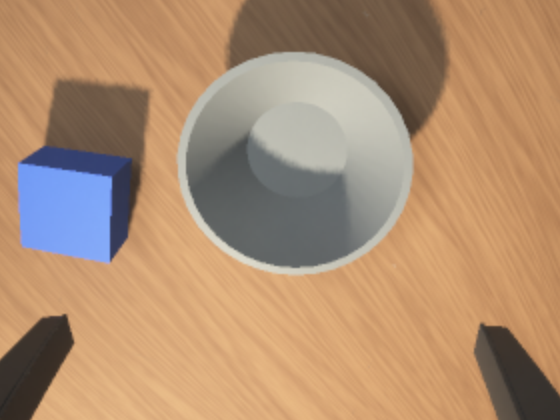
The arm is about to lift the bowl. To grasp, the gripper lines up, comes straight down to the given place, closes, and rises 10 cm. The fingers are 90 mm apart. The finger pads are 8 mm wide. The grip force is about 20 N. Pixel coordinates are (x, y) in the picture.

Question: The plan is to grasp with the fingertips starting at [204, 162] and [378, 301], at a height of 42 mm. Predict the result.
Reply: The fingers miss it, and close on air.
